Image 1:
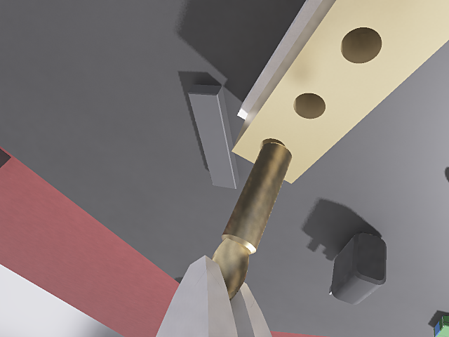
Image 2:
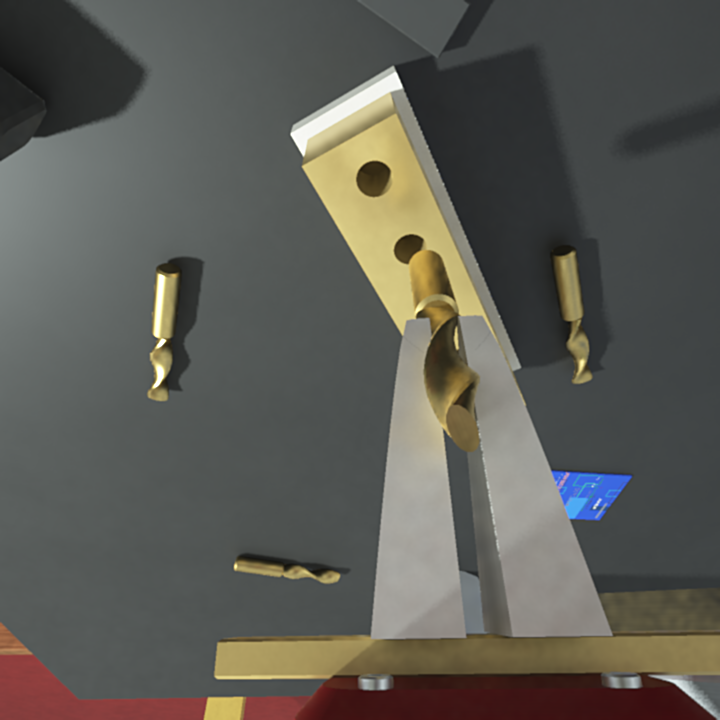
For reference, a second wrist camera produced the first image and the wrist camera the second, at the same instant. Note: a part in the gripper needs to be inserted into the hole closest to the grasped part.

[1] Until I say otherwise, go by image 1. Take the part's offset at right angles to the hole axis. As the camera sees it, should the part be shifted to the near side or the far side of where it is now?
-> the near side
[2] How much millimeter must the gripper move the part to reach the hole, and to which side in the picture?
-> 7 mm to the right
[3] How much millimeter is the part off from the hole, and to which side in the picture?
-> 7 mm to the left
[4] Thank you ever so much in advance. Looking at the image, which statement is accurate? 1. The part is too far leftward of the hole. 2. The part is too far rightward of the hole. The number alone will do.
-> 1
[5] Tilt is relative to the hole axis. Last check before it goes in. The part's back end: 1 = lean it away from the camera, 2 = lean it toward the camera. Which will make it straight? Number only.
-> 2
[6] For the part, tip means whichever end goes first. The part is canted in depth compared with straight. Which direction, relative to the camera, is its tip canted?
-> Toward the camera
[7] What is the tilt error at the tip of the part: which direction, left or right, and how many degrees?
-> Right, 5°
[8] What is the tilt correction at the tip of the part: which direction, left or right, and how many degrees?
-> Left, 5°
